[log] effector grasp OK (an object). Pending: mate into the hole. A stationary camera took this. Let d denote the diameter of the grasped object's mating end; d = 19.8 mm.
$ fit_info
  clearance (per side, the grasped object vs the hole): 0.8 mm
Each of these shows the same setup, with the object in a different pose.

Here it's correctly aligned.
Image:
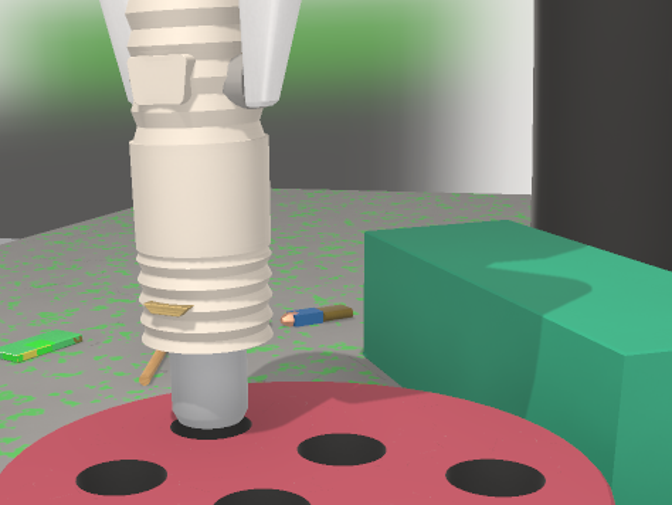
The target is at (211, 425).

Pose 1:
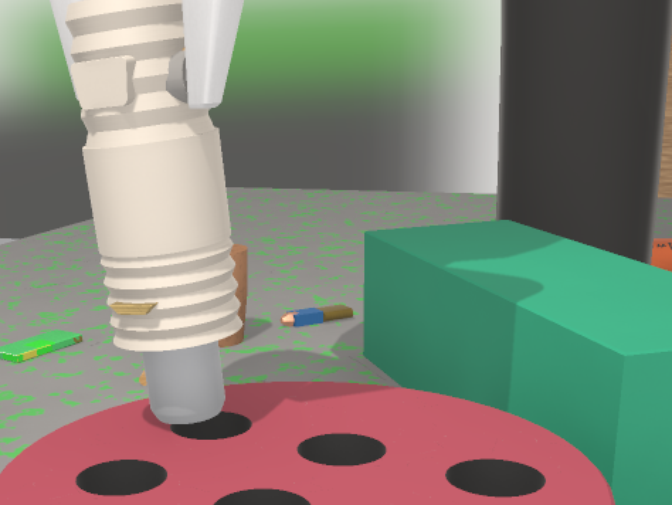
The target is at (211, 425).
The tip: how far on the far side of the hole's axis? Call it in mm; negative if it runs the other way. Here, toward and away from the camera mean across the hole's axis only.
2.3

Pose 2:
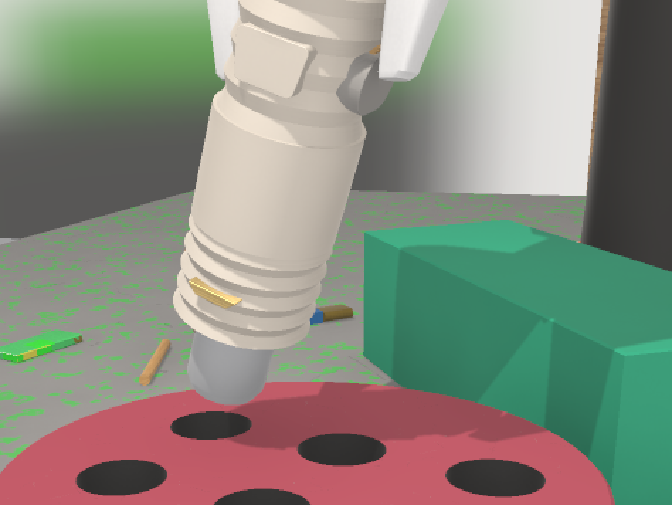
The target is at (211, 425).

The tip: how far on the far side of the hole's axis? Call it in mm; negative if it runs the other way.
-6.2

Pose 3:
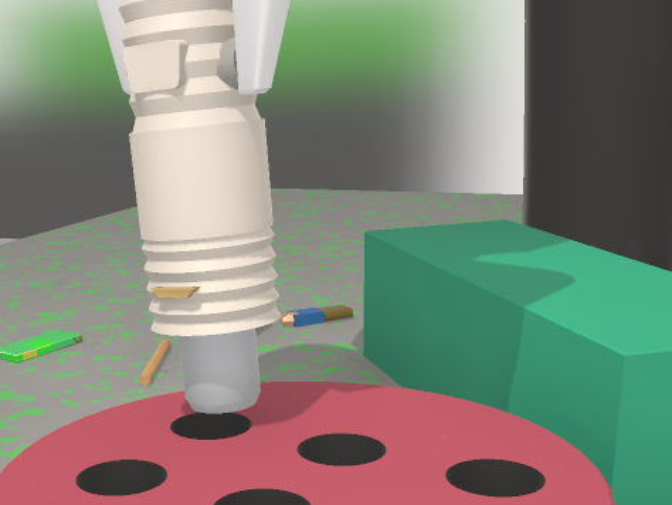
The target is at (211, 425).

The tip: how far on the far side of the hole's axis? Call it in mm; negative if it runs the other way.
2.7

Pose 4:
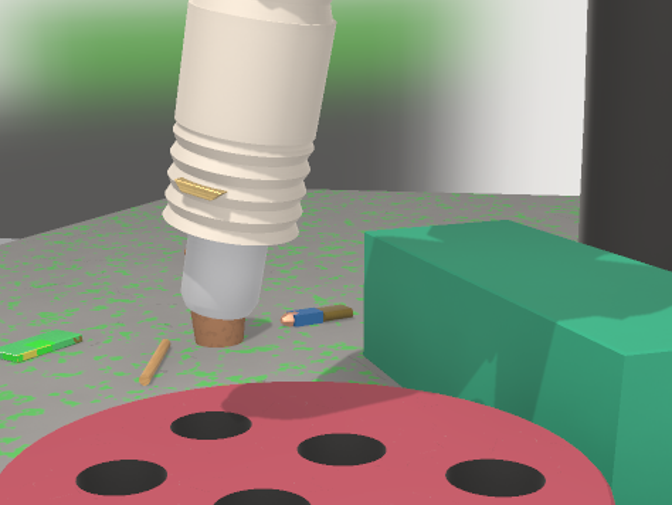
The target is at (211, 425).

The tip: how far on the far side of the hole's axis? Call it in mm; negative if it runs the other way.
2.3

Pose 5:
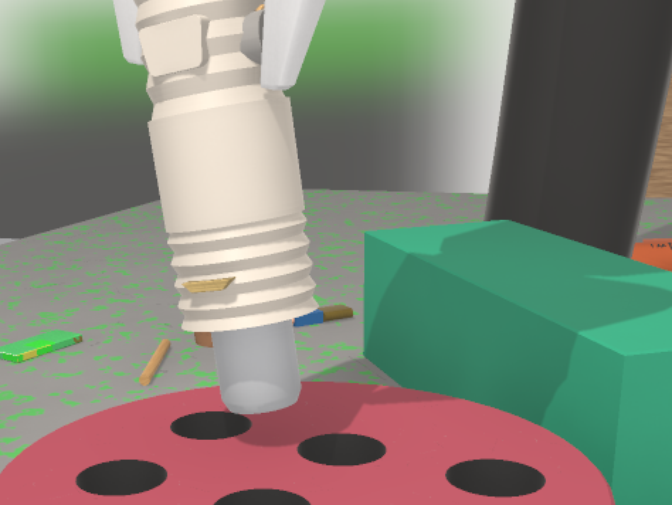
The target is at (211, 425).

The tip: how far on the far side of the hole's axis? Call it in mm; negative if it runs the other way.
-12.1

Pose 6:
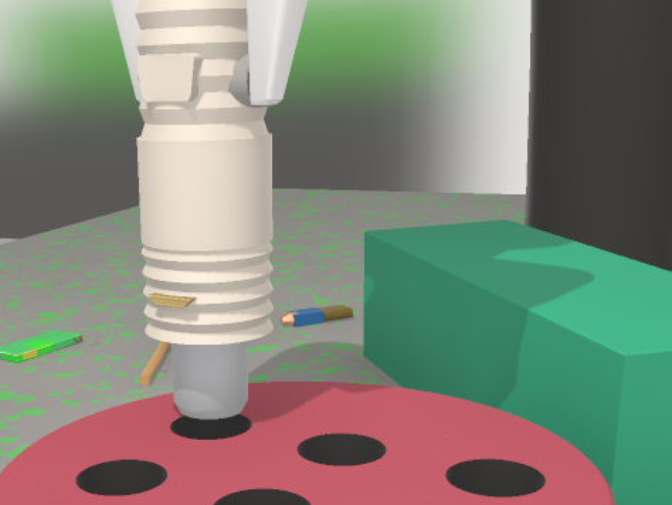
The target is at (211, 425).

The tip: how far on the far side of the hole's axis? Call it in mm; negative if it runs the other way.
7.2

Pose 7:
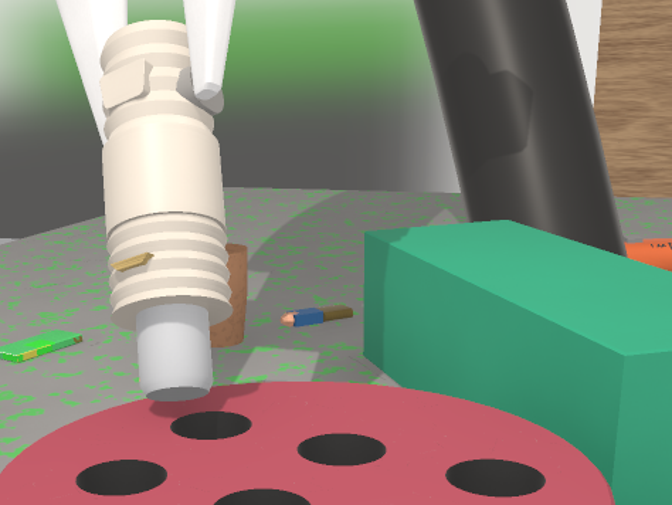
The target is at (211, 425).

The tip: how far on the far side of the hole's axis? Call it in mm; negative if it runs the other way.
9.6
